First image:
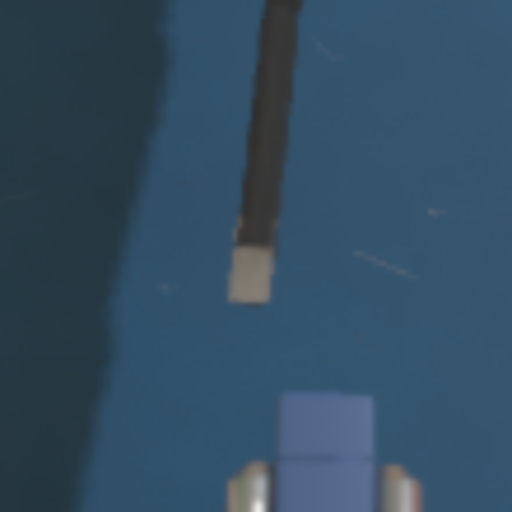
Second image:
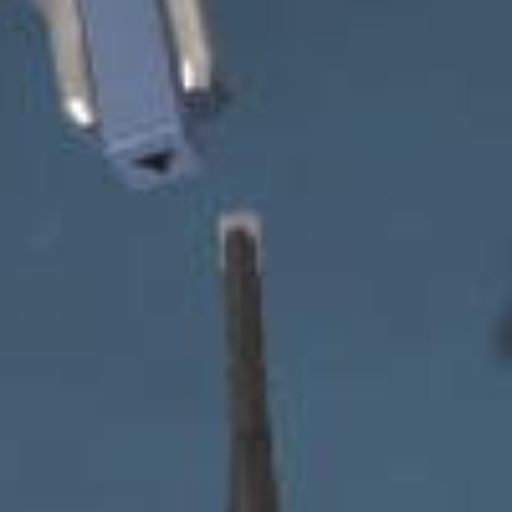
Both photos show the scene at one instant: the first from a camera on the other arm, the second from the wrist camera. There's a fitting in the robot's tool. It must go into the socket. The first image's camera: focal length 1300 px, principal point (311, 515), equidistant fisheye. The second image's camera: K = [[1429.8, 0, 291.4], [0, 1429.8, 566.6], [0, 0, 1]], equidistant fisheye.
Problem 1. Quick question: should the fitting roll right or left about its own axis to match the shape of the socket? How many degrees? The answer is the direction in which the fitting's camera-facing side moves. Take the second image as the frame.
Hard to tell from this view: probably between 47 deg left and 11 deg right. A closer look or another angle would help.

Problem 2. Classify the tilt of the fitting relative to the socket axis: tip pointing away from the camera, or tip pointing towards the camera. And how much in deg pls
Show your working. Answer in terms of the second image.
If it were straight, the fitting would be seen about 60° from end-on
It's seen about 42° from end-on
Its rear end leans 60 - 42 = 18° towards the camera, so its tip points away from the camera
=> Away, 18 deg

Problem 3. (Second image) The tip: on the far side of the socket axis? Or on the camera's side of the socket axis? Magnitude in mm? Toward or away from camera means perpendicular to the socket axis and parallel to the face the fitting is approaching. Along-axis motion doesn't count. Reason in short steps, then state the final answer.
The second image: tip at (239, 221), socket at (157, 161)
The first image: tip at (250, 304), socket at (325, 414)
Let g be the gap along the axis, d the offset away from the second image's camera, and s the offset to the right in the second image
s ≈ 7.0 mm
In the second image it looks 7.6 mm out along the axis: 0.84 g + 0.55 d - 0.01 s = 7.6
In the first image it looks 10.5 mm out along the axis: 0.91 g - 0.41 d - 0.07 s = 10.5
Solving: g = 10.9 mm, d = -2.7 mm
=> Camera's side, 2.7 mm

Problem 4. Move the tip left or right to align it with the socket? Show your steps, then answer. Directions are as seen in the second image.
Tip at (239, 221), socket at (157, 161)
Gap along the axis ≈ 10.9 mm
Pushed straight in, it lands at (219, 134)
Its miss has a component of 66.2 px right
Scale that way ≈ 9.46 px/mm
Offset = 66.2 / 9.46 = 7.0 mm
=> Left
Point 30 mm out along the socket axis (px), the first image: (329, 153)
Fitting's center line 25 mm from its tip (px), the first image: (276, 62)
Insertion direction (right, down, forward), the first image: [-0.02, 0.94, -0.35]
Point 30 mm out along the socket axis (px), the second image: (208, 413)
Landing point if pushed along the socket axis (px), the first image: (246, 406)

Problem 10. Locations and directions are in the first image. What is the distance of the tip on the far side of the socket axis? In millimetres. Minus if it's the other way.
-1.1
